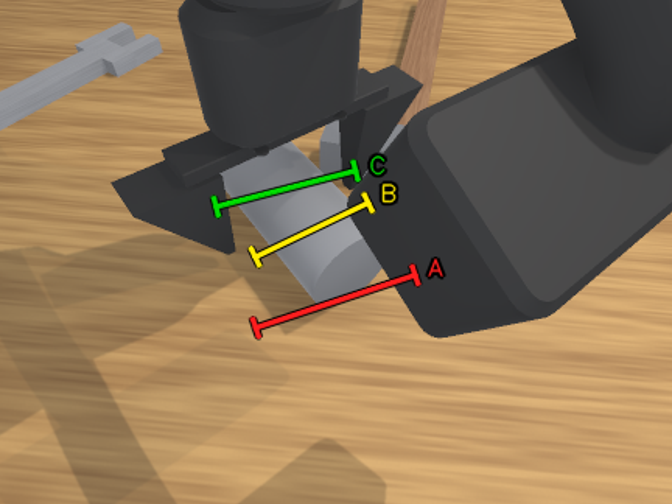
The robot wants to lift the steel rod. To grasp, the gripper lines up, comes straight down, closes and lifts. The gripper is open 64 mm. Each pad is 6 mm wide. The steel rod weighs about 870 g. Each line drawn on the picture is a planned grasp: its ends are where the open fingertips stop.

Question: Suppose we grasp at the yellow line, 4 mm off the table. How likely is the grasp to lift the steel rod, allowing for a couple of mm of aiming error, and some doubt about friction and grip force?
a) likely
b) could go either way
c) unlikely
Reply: a
